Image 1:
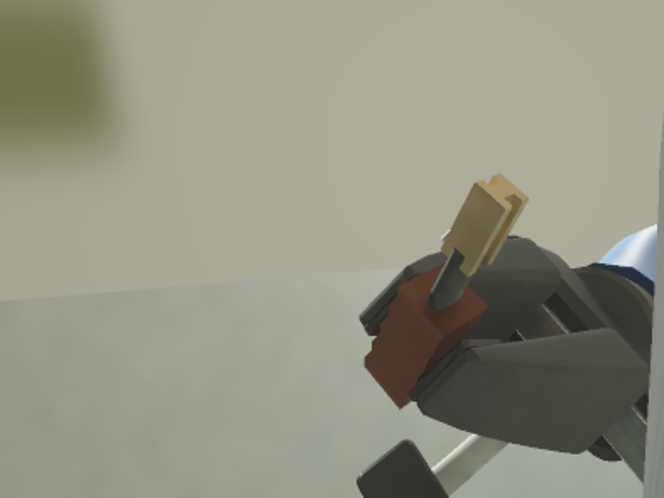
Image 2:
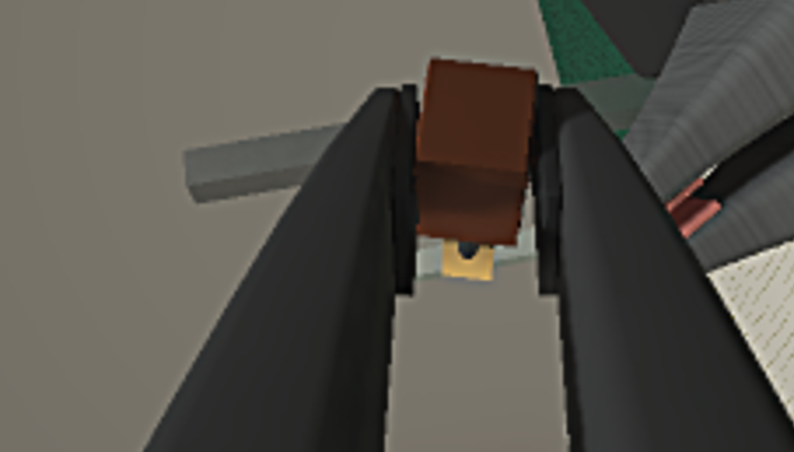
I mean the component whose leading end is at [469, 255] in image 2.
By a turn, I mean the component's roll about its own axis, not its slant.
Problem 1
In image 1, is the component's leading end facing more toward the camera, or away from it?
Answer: toward
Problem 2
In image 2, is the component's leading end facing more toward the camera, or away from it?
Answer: away
